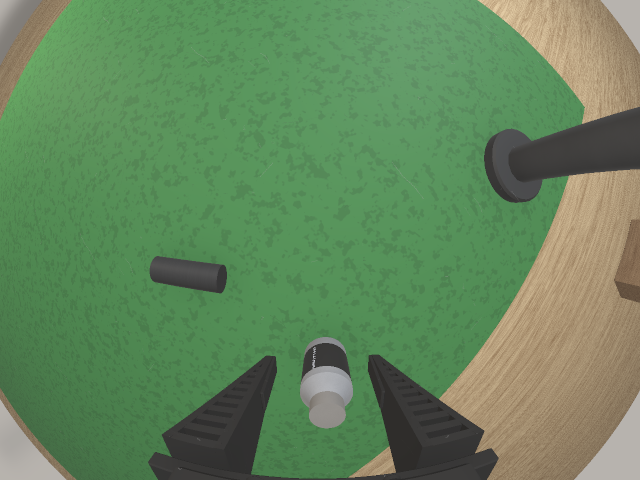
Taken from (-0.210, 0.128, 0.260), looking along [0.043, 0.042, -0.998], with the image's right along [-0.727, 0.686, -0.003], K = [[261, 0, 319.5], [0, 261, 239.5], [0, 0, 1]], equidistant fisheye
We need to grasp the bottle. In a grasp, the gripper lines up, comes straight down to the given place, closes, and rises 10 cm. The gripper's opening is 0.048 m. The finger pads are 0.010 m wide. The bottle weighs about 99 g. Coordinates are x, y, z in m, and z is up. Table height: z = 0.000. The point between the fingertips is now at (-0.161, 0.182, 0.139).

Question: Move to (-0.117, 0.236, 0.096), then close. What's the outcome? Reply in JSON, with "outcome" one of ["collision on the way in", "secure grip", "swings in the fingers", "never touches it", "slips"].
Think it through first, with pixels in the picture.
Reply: Open fingertips: (297, 410) and (359, 409)
Their height above the table: 0.096 m
Way in: clear.
The fingers overlap it by 0.007 m from their tips.
Width at the pads: 0.027 m
Once gripped, the pads press on it head-on.
Weight: about 99 g
Center of mass: (326, 376), 0.001 m horizontally from the middle of where it's gripped
The pads can hold that.
Answer: {"outcome": "secure grip"}

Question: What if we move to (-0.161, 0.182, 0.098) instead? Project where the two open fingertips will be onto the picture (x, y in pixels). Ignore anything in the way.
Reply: (286, 333) and (357, 332)

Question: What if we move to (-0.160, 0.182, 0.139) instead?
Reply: (275, 364) and (366, 363)

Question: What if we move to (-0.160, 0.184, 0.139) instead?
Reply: (279, 366) and (370, 365)

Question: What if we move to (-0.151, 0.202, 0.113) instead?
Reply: (295, 372) and (370, 370)

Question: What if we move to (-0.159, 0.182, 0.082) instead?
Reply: (287, 325) and (353, 325)

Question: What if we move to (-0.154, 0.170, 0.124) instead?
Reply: (258, 343) and (342, 344)

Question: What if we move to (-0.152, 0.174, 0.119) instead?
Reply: (263, 346) and (343, 347)

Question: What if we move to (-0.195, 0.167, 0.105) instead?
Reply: (306, 287) and (383, 285)
